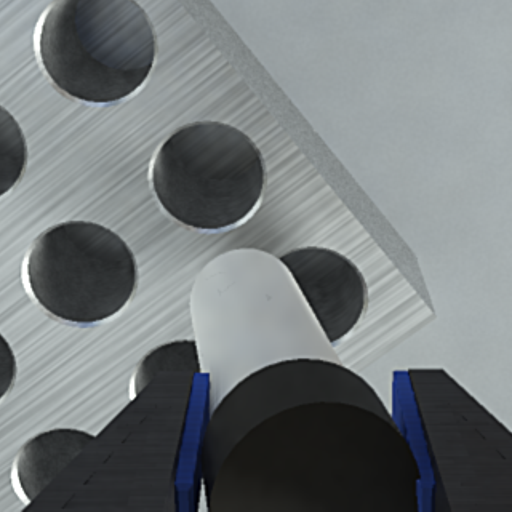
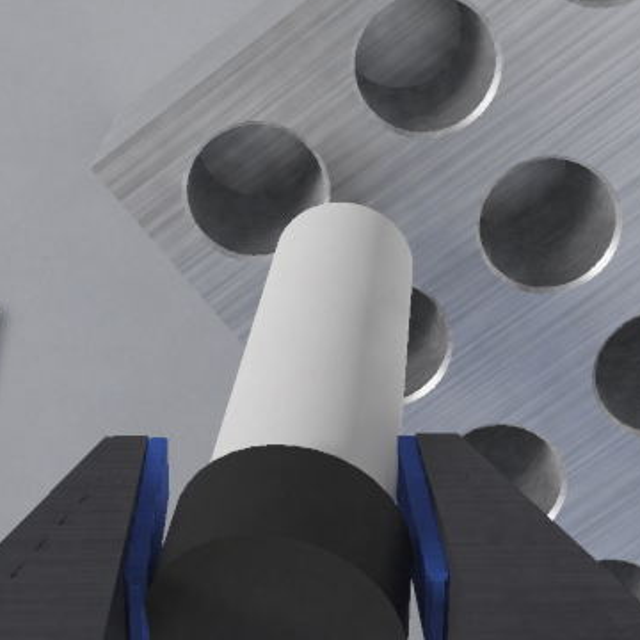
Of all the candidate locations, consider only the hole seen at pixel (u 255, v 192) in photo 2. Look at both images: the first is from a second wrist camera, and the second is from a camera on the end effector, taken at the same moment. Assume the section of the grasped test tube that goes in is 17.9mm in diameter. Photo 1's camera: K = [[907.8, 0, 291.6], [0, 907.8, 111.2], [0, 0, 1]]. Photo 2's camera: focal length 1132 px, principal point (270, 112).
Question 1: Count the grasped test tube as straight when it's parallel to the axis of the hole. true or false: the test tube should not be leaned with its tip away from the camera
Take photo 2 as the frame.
false

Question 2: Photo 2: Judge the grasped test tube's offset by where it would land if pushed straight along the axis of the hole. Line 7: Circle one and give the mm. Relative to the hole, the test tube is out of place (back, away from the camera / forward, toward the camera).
Back, away from the camera, 7 mm

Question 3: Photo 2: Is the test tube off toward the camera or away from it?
away

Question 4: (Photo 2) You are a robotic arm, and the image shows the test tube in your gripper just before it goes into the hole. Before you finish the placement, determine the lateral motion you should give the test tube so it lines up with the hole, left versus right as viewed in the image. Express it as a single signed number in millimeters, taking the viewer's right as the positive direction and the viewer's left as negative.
-11 mm

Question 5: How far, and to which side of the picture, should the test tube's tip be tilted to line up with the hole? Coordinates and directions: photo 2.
10° to the left

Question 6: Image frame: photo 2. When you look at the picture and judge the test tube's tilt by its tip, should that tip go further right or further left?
The tip should go further left.

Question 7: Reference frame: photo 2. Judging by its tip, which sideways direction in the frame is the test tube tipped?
Right
